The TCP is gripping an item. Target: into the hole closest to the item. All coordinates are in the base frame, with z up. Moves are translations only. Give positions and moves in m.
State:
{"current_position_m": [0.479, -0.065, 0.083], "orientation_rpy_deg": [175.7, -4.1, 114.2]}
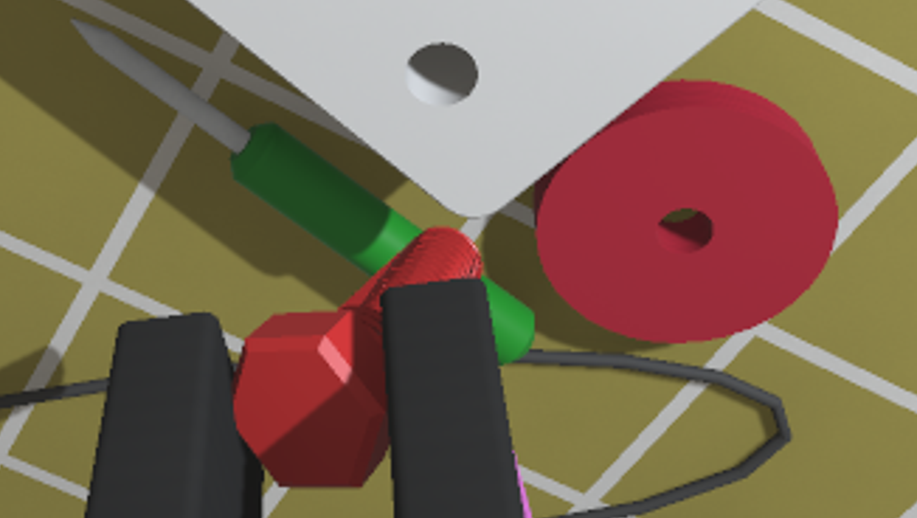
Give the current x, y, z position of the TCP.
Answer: [0.479, -0.065, 0.083]
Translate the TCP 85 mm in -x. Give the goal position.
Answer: [0.394, -0.065, 0.083]
